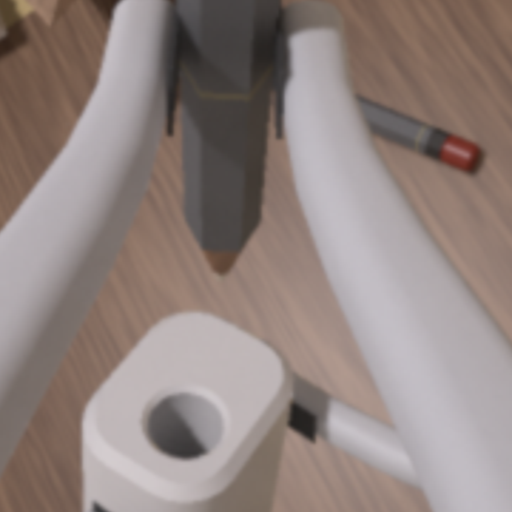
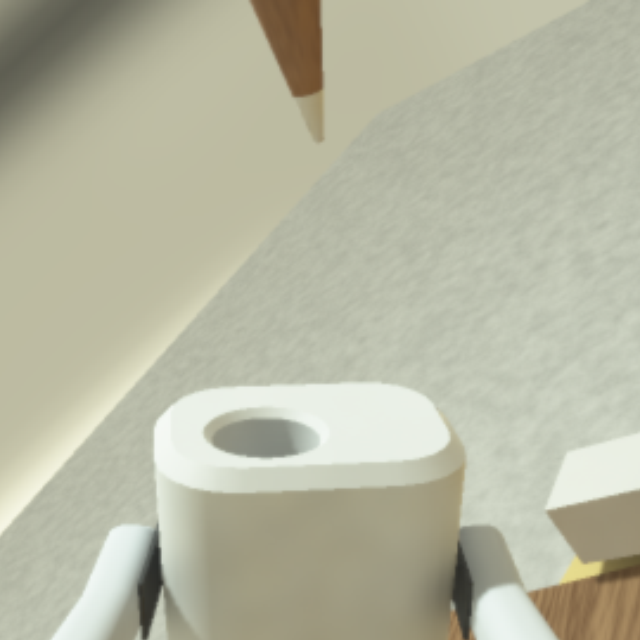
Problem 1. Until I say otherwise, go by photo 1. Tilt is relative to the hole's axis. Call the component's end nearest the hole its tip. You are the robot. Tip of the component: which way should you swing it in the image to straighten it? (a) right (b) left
b

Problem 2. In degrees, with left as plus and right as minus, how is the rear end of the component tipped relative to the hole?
+2°

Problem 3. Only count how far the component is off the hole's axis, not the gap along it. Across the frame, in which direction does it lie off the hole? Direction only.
right

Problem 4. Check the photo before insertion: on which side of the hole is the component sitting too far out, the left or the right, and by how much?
The right, 3.1 mm

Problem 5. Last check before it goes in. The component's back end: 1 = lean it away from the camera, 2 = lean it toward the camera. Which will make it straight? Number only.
1

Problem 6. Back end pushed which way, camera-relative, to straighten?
Away from the camera.

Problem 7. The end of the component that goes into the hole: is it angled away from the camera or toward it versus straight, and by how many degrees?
Away from the camera, 16°

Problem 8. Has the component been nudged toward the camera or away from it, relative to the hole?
Away from it

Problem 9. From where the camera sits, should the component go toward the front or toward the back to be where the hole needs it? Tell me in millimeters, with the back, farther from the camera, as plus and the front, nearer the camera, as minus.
-4.0 mm
